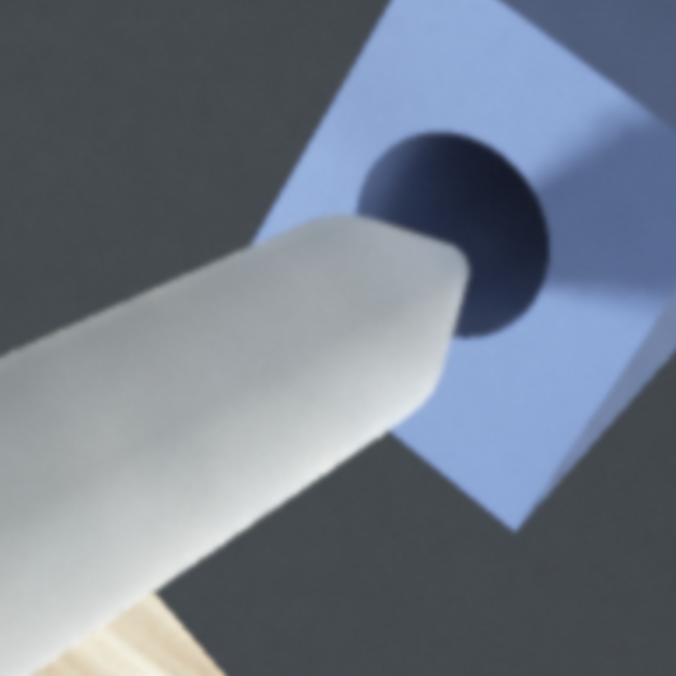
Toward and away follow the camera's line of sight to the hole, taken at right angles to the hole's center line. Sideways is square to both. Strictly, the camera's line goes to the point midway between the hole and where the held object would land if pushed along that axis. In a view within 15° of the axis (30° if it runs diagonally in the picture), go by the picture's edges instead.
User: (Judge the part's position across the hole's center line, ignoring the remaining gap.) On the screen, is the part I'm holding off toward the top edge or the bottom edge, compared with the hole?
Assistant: bottom
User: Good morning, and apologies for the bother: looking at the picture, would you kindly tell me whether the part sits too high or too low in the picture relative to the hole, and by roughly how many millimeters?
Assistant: Too low, by 1.8 mm
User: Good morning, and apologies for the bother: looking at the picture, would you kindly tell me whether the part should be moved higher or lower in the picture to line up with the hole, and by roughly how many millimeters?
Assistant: Higher, by 1.8 mm
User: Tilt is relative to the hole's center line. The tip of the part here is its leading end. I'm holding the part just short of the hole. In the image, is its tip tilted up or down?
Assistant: Down
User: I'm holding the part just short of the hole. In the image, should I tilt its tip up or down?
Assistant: Up
